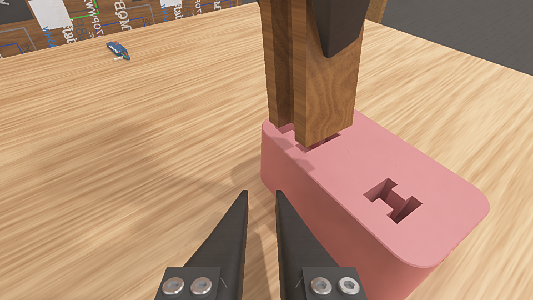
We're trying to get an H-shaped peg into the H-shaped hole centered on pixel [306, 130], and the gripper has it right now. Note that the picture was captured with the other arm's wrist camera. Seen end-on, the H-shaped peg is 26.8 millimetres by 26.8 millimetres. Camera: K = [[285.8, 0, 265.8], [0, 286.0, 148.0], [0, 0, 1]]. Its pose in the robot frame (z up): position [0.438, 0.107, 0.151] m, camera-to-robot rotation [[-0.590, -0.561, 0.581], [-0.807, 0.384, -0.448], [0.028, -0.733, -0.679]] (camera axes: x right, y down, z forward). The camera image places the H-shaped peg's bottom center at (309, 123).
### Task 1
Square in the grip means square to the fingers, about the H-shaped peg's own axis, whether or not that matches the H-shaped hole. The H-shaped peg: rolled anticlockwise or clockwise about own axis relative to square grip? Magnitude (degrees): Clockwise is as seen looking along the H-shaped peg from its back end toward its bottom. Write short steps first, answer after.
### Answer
Across its bottom, its midline runs from (286, 133) to (331, 113)
Square in the fingers, that would run from (286, 133) to (331, 113)
So it's rolled about 0°
Answer: 0 degrees
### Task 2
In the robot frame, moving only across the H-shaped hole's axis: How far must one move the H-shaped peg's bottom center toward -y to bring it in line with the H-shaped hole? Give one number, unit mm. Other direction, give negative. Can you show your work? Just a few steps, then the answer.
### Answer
Move to the right ≈ -0.8 mm, along [-0.74, -0.67, 0.00]
Move away from the viewer ≈ 27.0 mm, along [0.67, -0.74, 0.00]
y: -0.8 × -0.67 + 27.0 × -0.74 = -19.4 mm
Answer: 19.4
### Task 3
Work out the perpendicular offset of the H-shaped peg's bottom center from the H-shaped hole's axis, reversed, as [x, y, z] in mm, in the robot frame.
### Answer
[18.7, -19.5, 0.0]
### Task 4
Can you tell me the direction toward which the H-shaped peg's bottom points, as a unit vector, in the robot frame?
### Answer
[-0.15, -0.02, -0.99]
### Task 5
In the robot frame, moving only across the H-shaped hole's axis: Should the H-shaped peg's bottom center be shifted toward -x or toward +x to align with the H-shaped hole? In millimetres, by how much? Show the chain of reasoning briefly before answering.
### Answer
Move to the right ≈ -0.8 mm, along [-0.74, -0.67, 0.00]
Move away from the viewer ≈ 27.0 mm, along [0.67, -0.74, 0.00]
x: -0.8 × -0.74 + 27.0 × 0.67 = 18.7 mm
Answer: +x, 18.7 mm
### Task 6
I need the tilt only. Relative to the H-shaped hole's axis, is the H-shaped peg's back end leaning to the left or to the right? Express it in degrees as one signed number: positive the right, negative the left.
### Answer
-7
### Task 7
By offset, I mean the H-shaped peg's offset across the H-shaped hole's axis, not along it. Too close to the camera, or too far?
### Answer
Too close.
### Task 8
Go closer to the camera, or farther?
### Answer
Farther.
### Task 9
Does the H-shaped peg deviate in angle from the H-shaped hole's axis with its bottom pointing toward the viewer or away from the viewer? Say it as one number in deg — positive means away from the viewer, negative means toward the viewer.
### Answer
-5
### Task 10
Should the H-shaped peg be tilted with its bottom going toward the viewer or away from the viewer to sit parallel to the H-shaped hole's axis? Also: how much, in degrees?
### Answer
Away, 5 degrees
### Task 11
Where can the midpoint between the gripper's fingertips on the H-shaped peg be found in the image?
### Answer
(309, 32)
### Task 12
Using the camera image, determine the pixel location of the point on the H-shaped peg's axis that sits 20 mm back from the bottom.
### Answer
(310, 82)
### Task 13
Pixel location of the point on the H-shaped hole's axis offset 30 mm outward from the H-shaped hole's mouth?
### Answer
(314, 85)
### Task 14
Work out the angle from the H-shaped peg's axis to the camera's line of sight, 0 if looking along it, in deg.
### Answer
58 degrees
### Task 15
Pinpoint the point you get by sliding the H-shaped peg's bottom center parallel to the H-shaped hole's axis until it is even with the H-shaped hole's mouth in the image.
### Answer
(303, 162)
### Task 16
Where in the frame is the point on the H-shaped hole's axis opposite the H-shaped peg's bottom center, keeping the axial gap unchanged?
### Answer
(312, 92)
